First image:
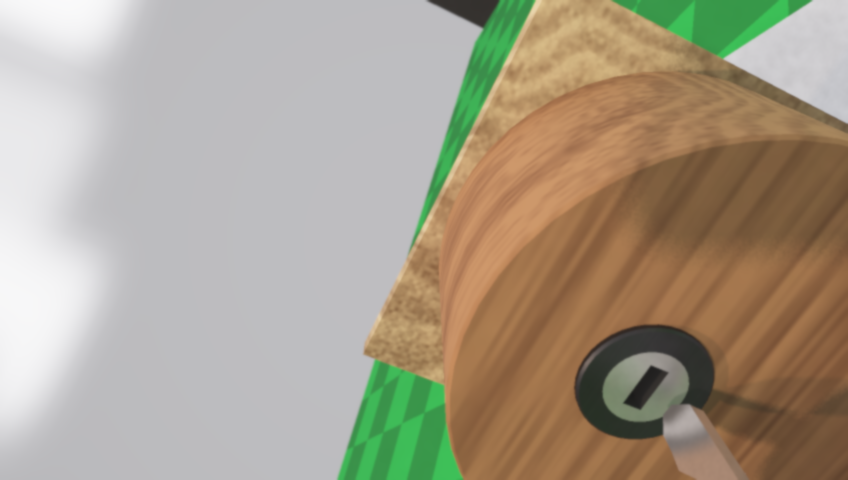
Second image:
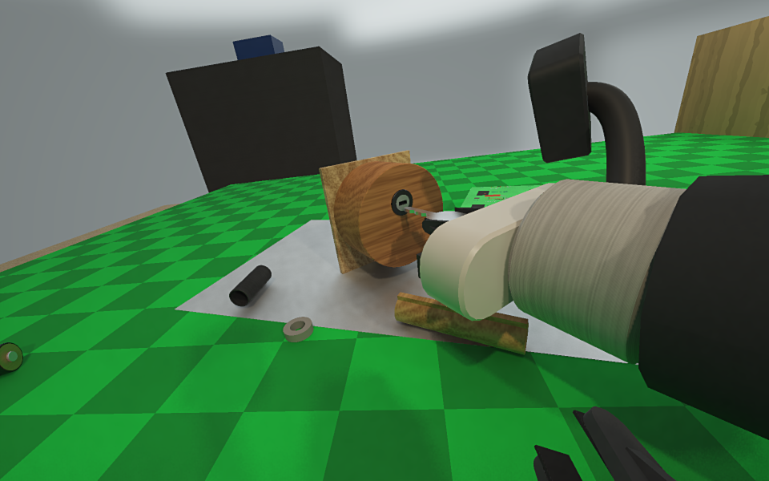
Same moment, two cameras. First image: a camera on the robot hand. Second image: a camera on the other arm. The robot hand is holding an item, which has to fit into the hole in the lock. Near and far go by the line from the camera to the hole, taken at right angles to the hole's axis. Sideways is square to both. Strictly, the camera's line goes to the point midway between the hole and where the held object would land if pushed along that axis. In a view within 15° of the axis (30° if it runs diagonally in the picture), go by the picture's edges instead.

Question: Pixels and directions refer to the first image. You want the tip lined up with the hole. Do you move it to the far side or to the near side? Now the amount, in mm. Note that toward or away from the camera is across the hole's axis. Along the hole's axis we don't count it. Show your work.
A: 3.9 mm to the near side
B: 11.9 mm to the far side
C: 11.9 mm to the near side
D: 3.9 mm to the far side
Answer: The first image: tip at (673, 412), hole at (645, 387)
The second image: tip at (405, 208), hole at (402, 202)
Let g be the gap along the axis, d the offset away from the first image's camera, and s the offset to the right in the first image
s ≈ 2.1 mm
In the first image it looks 4.9 mm out along the axis: 0.66 g + 0.75 d - 0.01 s = 4.9
In the second image it looks 4.2 mm across the axis (down is positive): 0.98 d + 0.17 s = 4.2
Solving: g = 3.0 mm, d = 3.9 mm
Answer: A
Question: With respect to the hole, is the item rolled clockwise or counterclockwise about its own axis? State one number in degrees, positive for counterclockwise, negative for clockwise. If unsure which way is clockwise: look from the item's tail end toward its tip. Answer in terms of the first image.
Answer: -3
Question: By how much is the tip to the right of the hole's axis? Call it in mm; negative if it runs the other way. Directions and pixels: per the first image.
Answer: 2.1
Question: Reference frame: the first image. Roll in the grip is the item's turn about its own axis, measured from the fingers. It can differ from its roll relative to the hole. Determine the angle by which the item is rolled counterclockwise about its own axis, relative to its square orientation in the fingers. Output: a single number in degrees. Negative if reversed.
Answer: -3
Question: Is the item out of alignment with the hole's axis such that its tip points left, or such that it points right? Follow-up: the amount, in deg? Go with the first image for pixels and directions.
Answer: left, 2°
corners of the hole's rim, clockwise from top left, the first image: (650, 364), (669, 372), (640, 410), (622, 403)
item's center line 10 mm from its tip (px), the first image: (701, 458)
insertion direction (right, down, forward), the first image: [0.00, -0.42, 0.91]
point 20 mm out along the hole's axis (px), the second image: (418, 206)
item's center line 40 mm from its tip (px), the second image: (441, 217)
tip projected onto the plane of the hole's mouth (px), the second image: (402, 208)
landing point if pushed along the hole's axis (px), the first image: (667, 400)
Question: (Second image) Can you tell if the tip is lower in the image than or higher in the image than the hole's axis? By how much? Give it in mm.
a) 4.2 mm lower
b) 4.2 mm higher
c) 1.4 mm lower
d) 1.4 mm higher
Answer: a
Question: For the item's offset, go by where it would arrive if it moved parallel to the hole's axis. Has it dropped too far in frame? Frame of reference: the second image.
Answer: Yes
